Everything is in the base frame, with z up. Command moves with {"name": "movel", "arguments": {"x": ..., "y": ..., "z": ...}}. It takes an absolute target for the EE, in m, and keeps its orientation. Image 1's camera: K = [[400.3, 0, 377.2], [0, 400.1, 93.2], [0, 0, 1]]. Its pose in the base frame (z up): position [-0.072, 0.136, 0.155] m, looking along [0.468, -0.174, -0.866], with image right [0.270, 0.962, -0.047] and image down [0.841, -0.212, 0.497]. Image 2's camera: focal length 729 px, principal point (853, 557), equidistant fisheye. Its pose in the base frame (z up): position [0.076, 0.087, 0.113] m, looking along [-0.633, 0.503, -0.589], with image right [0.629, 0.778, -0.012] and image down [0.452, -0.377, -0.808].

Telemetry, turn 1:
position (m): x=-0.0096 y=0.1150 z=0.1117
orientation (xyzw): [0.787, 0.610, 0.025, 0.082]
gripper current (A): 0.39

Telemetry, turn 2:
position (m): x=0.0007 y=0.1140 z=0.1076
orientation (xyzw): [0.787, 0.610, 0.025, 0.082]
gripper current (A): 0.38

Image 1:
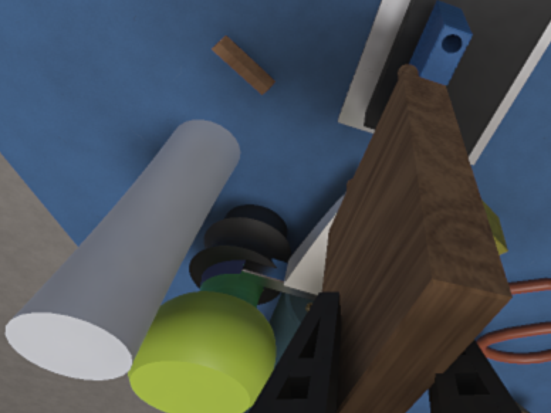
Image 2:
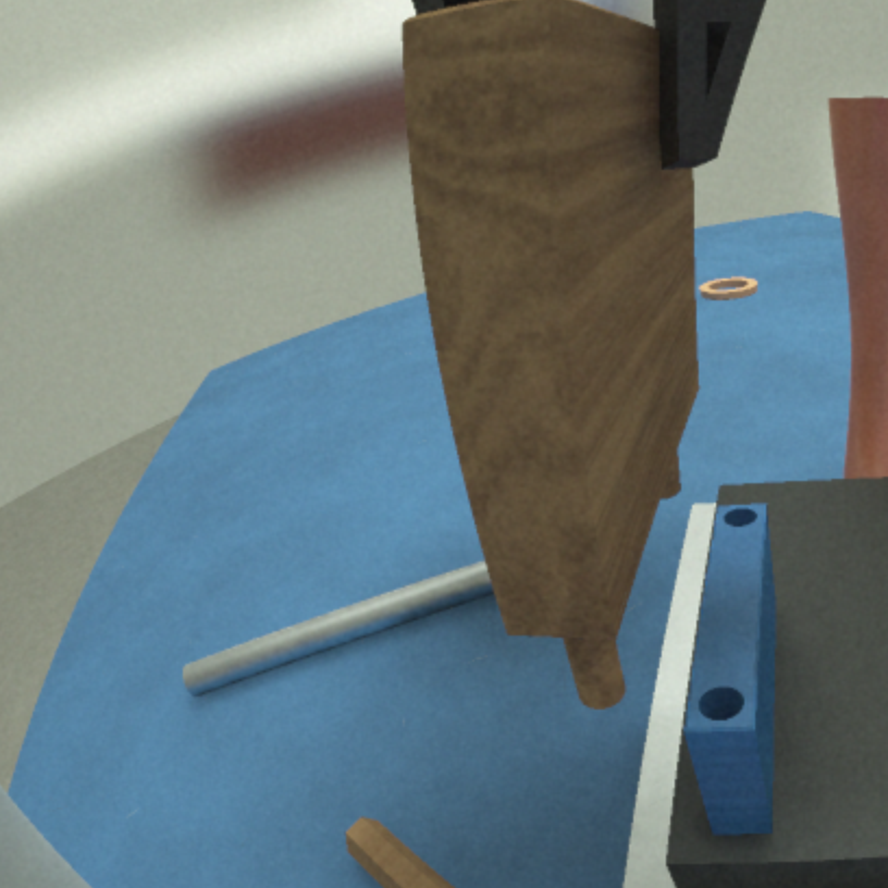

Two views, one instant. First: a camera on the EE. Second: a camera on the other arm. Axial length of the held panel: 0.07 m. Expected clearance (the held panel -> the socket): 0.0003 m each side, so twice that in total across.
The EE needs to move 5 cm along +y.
{"name": "movel", "arguments": {"x": 0.0007, "y": 0.1640, "z": 0.1076}}
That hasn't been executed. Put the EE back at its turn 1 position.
{"name": "movel", "arguments": {"x": -0.0096, "y": 0.1150, "z": 0.1117}}
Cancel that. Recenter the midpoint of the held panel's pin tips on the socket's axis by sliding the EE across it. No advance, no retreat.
{"name": "movel", "arguments": {"x": 0.0005, "y": 0.1283, "z": 0.1076}}
